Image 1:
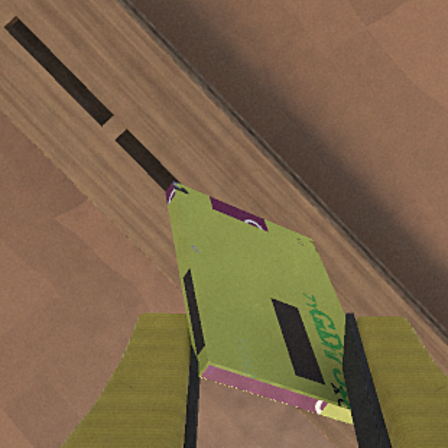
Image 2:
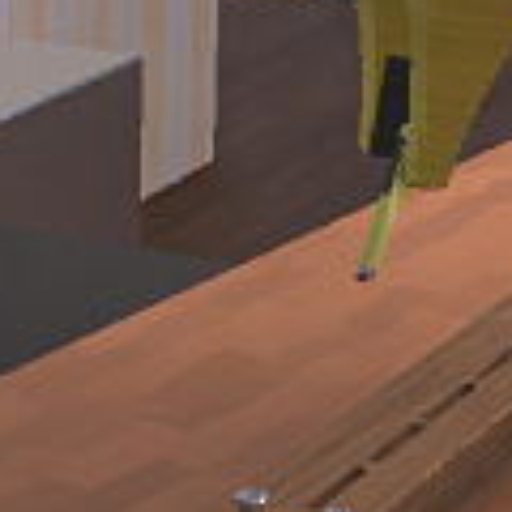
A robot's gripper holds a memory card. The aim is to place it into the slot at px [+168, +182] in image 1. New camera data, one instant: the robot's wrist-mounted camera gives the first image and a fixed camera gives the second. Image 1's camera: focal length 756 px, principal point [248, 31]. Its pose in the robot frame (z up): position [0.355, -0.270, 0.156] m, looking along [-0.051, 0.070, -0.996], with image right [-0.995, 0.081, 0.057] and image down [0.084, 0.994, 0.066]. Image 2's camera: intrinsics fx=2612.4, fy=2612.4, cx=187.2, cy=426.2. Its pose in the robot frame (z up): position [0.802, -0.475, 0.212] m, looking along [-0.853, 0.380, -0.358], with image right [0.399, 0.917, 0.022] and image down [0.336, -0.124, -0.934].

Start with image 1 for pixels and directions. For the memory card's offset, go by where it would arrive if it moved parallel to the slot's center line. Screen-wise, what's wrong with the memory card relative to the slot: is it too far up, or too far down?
It's too far up on the screen.

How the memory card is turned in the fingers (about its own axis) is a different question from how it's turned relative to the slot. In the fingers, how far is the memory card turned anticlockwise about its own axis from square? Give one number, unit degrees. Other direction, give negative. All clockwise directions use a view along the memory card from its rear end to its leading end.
-31

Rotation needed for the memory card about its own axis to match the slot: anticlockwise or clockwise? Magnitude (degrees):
Clockwise, 16°

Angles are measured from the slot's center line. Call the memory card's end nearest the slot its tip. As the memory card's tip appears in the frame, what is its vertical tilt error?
Tip tilted up

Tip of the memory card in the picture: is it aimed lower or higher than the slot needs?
higher

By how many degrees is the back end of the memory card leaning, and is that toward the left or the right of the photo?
8°, toward the right.

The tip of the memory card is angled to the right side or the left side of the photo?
It is angled to the left side.
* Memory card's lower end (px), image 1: [241, 216]
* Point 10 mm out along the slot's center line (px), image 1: [165, 198]
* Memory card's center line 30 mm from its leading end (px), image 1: [294, 385]
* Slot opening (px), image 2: [396, 442]
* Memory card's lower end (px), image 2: [365, 281]
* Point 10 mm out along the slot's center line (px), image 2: [398, 397]
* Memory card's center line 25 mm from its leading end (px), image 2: [401, 162]
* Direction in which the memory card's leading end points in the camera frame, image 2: [-0.28, 0.95, 0.10]
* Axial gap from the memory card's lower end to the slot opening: 31.2 mm
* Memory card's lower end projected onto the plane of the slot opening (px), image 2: [358, 424]
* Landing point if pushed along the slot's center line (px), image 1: [233, 163]
